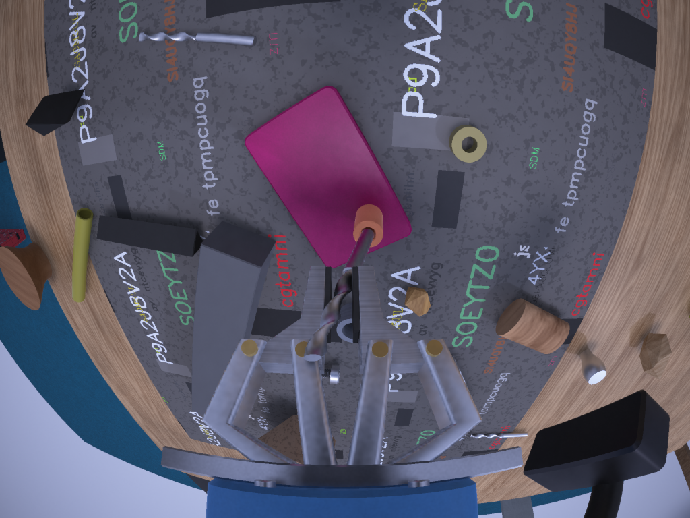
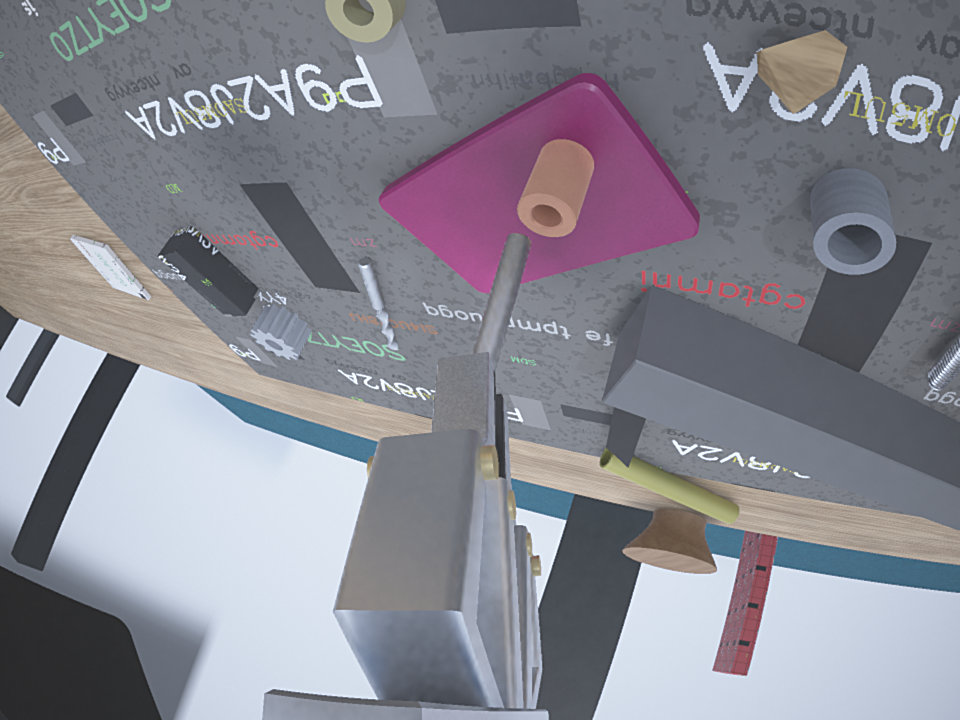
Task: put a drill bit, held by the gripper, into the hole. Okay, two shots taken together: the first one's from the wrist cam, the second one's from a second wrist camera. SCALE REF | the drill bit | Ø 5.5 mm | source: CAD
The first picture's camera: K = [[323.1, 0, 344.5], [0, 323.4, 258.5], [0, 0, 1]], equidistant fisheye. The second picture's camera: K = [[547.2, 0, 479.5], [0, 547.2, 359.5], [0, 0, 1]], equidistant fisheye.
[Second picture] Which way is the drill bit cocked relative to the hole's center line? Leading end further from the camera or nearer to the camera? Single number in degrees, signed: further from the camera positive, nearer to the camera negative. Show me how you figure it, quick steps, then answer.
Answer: Leading end at (519, 238)
20 mm back along its center line: (495, 322)
If it were straight, that would be at (489, 313)
The difference has a component of 7.5 px further from the camera
At about 2.51 px/mm, that's 7.5 / 2.51 = 3.0 mm
Its rear end leans asin(3.0 / 20) = 9° that way, so its leading end points nearer to the camera
=> -9
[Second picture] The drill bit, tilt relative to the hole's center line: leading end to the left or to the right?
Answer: left
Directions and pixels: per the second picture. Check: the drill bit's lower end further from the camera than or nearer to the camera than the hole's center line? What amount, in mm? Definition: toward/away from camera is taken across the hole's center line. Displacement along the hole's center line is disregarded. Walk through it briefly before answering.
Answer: The second picture: leading end at (519, 238), hole at (545, 217)
The first picture: leading end at (368, 233), hole at (368, 234)
Let g be the gap along the axis, d the offset away from the second picture's camera, and s the offset to the right in the second picture
s ≈ -3.6 mm
In the second picture it looks 6.3 mm out along the axis: 0.75 g + 0.66 d + 0.01 s = 6.3
In the first picture it looks 0.0 mm across the axis (right is positive): -0.92 d - 0.39 s = 0.0
Solving: g = 7.1 mm, d = 1.5 mm
=> further, 1.5 mm
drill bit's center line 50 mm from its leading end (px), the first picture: (333, 310)
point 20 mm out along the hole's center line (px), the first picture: (366, 257)
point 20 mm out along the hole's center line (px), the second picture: (519, 288)
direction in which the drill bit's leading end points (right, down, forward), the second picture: [0.27, -0.92, 0.28]
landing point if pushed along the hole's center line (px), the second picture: (528, 215)
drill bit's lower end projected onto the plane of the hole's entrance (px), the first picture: (368, 226)
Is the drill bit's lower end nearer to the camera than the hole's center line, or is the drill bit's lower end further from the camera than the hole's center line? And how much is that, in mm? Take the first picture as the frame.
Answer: nearer, 3.9 mm
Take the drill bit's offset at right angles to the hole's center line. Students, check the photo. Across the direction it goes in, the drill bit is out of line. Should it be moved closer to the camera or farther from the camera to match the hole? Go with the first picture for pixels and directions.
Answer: Farther
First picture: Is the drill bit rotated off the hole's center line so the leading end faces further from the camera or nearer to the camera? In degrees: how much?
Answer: nearer, 1 degree
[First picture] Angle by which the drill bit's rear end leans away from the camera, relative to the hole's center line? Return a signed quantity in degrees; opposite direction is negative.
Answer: 1
